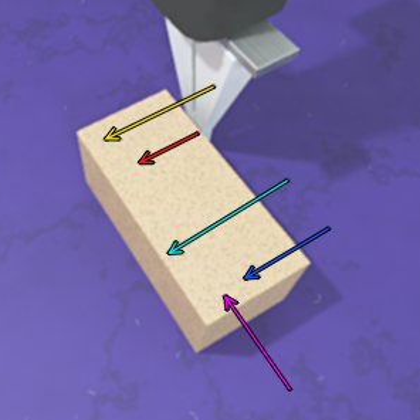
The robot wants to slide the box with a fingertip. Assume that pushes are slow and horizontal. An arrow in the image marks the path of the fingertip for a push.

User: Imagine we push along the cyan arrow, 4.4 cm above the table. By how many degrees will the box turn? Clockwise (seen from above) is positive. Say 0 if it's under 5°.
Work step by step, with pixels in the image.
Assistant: The push goes from (287, 180) to (169, 253).
In the image, it goes mostly left.
The center of mass is at (180, 215). Projected to the push's height, it's at (182, 200).
The push's line passes below the center of mass.
Pushing left, below the center of mass, turns it clockwise.
Answer: 38
